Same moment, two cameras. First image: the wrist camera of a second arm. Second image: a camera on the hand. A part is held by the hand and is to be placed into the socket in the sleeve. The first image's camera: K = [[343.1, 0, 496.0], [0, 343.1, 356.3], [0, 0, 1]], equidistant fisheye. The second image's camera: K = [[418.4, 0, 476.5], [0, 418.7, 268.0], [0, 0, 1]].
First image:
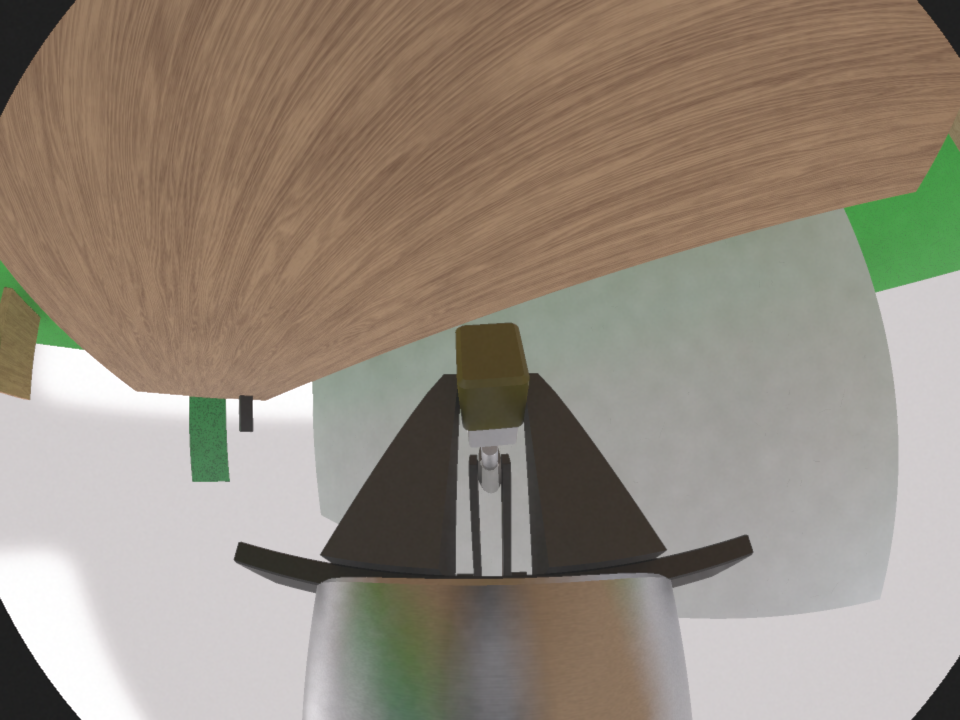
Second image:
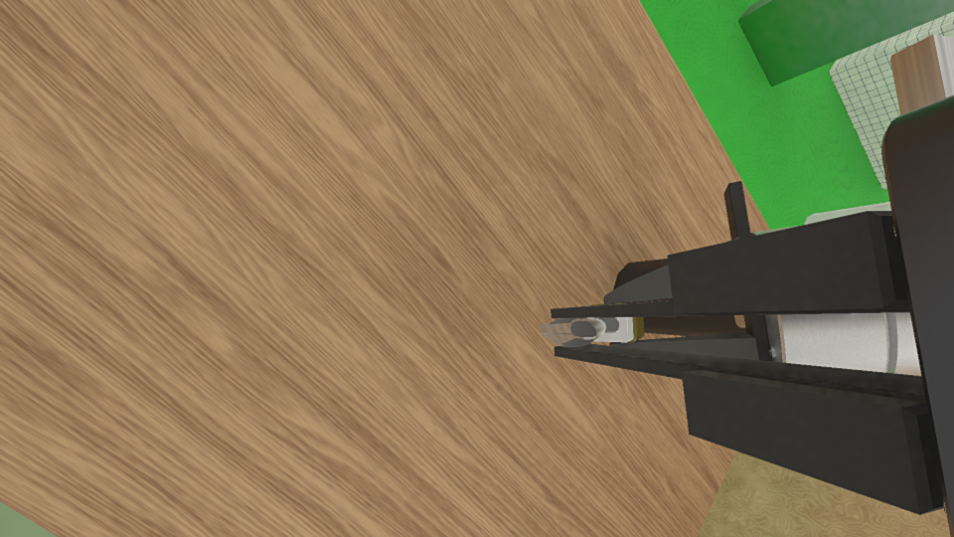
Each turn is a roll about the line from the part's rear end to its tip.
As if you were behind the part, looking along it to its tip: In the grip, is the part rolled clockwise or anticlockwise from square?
Clockwise
